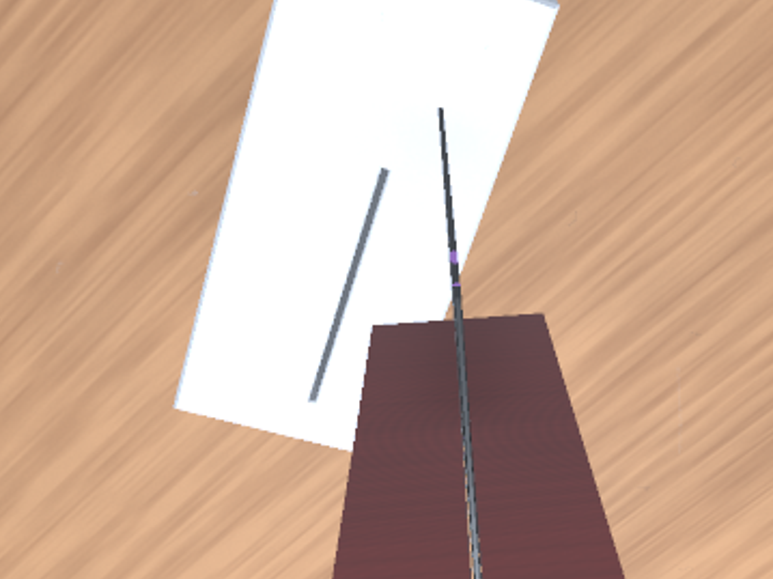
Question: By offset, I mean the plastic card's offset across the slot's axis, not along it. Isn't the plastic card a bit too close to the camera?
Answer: Yes
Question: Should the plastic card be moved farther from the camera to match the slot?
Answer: Yes
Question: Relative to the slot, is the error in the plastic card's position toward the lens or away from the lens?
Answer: Toward the lens
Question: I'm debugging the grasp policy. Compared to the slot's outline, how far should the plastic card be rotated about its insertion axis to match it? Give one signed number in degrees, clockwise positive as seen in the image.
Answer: 22°
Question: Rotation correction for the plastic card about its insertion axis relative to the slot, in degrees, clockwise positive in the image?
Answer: +22
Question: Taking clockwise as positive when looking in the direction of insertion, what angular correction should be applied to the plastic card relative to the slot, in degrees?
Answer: 22°
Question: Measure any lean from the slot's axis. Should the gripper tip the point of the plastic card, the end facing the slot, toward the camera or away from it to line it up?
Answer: Toward the camera
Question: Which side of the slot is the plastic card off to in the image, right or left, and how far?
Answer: Right, 20.2 mm
